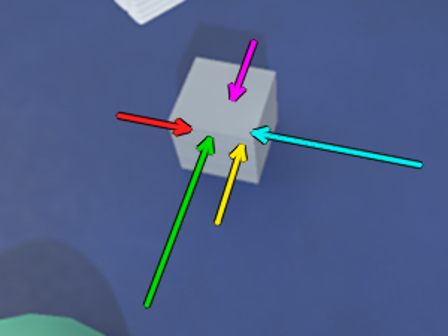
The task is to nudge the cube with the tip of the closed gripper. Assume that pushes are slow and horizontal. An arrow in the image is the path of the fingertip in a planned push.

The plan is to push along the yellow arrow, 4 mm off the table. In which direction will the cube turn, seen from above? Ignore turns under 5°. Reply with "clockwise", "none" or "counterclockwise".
counterclockwise
